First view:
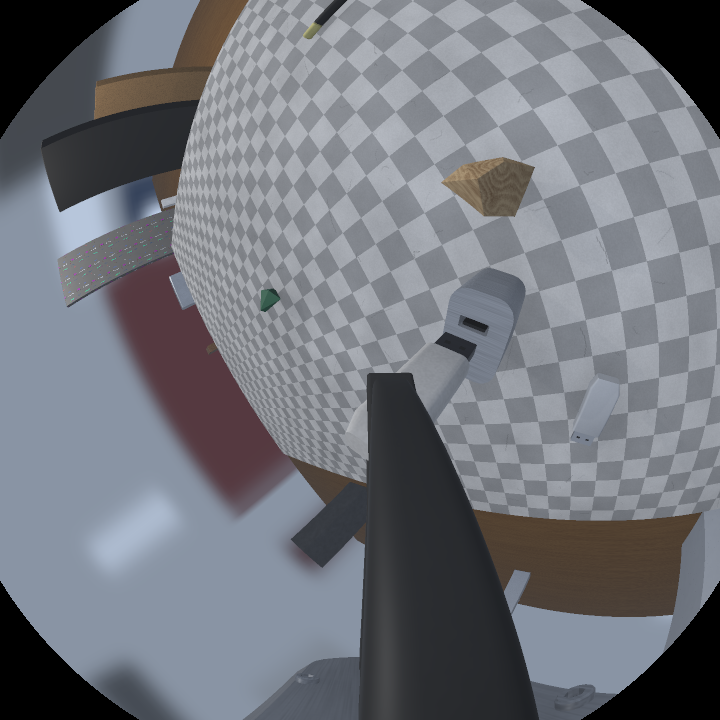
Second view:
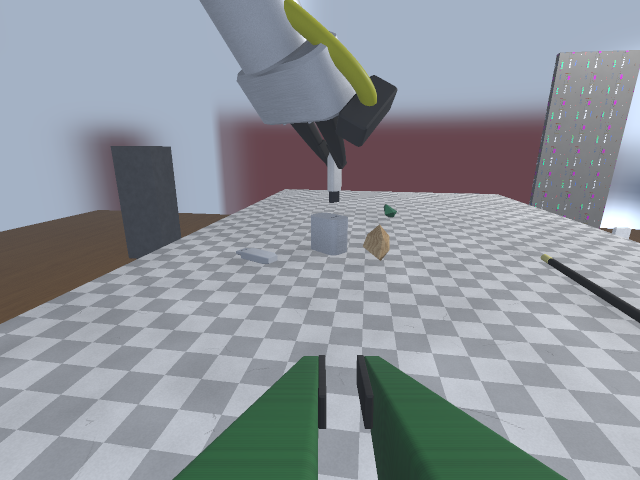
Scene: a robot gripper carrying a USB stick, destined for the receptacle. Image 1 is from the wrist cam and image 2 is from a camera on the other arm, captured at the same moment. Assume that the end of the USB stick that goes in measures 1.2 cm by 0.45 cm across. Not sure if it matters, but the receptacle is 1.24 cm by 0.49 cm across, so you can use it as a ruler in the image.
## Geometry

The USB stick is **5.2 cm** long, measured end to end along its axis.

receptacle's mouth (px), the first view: [473, 325]
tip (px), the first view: [459, 343]
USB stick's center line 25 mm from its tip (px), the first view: [426, 383]
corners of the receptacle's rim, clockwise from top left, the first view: [460, 314], [489, 326], [486, 337], [457, 325]
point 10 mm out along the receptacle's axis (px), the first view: [465, 336]
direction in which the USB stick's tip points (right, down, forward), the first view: [0.63, -0.48, 0.61]
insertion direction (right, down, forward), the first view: [0.63, -0.48, 0.61]
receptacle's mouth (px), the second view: [333, 216]
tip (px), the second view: [334, 202]
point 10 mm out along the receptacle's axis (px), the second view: [333, 207]
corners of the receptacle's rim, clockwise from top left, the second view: [328, 217], [336, 215], [339, 216], [331, 217]
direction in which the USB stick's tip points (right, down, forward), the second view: [-0.01, 0.96, 0.27]
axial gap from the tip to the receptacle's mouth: 1.56 cm
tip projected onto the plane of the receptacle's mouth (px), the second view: [333, 216]
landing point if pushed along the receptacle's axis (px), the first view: [473, 325]
